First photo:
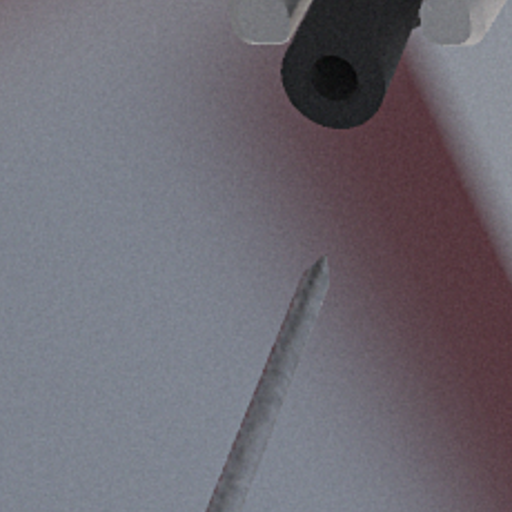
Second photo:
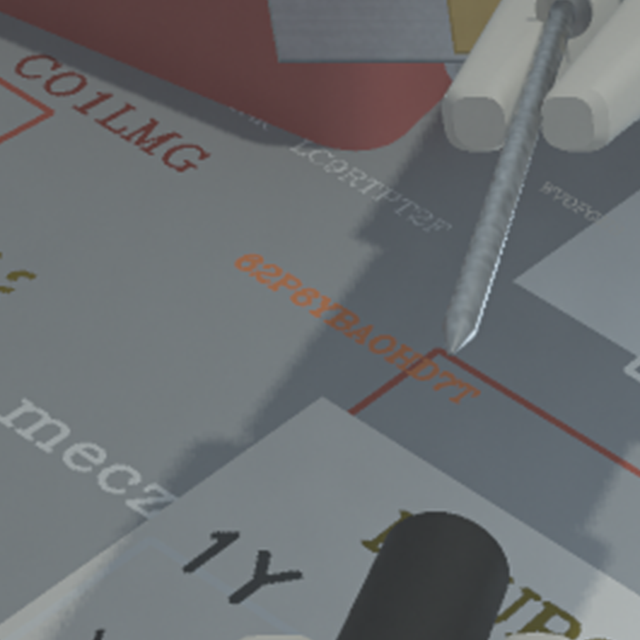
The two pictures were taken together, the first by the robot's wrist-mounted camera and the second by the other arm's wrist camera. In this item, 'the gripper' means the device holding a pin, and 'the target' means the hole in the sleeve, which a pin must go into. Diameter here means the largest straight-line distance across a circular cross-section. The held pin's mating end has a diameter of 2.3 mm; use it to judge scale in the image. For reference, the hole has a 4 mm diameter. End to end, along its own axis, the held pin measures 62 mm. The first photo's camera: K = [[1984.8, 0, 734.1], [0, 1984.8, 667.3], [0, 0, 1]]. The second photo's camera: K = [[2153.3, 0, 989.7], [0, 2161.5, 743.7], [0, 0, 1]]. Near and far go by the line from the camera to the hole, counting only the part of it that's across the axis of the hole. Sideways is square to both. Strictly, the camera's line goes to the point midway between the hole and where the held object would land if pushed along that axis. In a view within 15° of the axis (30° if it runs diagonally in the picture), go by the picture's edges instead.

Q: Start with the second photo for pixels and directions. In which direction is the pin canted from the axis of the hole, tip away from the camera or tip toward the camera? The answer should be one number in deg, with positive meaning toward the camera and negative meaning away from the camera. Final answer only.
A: -3
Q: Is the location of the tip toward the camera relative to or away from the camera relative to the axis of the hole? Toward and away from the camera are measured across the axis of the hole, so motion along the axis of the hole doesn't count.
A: Toward
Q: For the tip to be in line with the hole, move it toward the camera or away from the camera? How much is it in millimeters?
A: Away, 9 mm
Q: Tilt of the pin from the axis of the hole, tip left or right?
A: Right
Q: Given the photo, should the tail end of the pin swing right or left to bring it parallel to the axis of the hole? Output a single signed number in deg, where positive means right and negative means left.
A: +4
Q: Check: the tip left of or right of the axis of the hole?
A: Left
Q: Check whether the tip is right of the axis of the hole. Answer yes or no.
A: No
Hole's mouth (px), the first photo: (333,80)
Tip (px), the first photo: (324,256)
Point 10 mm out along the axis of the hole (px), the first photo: (308,133)
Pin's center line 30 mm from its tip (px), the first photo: (231,490)
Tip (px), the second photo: (450,354)
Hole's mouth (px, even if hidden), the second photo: (445,568)
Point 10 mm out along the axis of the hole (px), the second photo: (475,496)
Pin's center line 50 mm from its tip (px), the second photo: (547,61)
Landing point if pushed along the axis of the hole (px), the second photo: (415,423)
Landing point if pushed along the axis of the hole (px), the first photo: (348,198)
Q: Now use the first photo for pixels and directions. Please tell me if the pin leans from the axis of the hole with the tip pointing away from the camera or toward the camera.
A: Toward
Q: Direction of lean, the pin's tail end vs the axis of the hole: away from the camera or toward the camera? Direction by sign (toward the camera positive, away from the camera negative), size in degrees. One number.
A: -5
